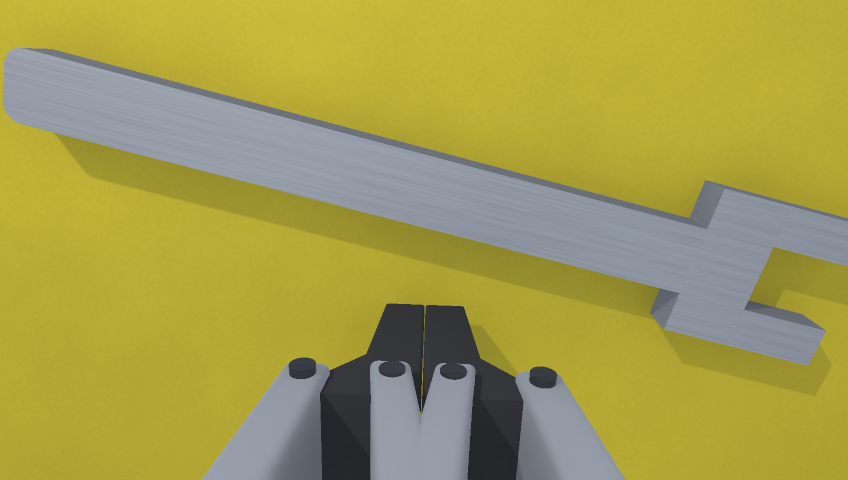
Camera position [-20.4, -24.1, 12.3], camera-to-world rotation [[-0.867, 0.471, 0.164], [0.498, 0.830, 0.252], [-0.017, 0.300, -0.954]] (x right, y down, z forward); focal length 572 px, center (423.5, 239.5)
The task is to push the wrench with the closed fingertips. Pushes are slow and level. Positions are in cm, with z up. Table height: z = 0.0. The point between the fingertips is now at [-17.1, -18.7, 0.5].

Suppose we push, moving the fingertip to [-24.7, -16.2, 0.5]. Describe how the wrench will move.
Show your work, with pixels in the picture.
The push goes from [423, 345] to [778, 286].
In the picture, it goes mostly right.
The center of mass is at [479, 201].
The push's line passes below the center of mass.
Pushing right, below the center of mass, turns it counterclockwise.
Answer: It slides, and turns counterclockwise by about 15° (seen from above).
